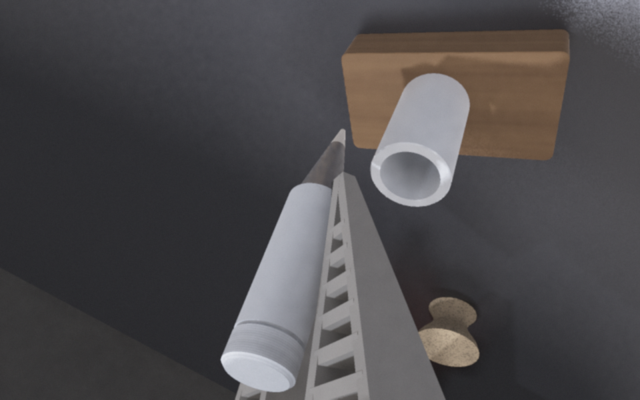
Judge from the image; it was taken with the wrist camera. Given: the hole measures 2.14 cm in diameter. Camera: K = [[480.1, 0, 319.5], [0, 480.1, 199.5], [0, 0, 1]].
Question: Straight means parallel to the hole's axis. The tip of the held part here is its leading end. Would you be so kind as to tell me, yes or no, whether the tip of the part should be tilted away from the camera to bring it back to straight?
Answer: Yes
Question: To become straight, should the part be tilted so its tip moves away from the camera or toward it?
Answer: It should be tilted so its tip moves away from the camera.
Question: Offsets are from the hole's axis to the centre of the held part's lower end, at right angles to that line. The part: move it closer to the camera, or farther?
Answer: Farther
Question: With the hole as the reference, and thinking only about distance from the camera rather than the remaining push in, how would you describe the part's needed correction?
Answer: Further from the camera
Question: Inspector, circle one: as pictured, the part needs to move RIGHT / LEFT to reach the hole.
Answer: Right
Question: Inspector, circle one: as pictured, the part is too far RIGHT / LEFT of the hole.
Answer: Left
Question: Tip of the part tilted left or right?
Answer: Left
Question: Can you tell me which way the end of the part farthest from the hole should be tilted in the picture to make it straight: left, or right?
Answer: Left
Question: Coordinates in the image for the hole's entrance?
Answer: (409, 176)
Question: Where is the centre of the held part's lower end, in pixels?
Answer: (342, 131)
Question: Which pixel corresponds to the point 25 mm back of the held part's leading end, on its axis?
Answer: (324, 182)
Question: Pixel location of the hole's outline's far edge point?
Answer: (398, 196)
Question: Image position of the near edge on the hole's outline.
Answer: (421, 154)
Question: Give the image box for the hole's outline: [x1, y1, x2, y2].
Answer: [379, 151, 440, 199]
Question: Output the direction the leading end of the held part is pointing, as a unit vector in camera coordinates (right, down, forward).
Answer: [0.25, -0.71, 0.66]
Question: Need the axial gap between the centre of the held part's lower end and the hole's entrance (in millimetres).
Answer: 3.4
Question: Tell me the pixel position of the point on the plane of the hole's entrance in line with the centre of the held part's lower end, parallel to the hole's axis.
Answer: (346, 125)
